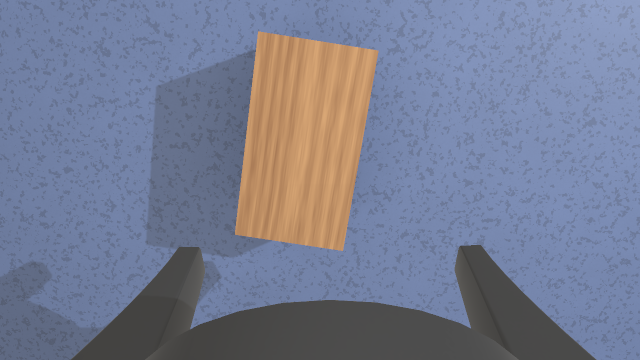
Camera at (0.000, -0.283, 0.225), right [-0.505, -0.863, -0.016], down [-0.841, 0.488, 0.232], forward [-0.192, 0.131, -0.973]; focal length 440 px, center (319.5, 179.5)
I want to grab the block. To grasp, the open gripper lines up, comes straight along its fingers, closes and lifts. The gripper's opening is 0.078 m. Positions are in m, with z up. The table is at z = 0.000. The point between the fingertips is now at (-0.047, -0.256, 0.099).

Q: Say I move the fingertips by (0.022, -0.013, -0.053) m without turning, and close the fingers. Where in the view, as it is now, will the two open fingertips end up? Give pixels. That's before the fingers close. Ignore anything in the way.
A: (233, 148) and (424, 146)

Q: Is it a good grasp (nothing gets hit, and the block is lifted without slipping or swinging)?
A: Yes.

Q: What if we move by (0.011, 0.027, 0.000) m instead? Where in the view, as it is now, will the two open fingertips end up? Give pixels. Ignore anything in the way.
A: (112, 268) and (362, 267)

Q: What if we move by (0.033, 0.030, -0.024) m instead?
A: (99, 194) and (318, 193)
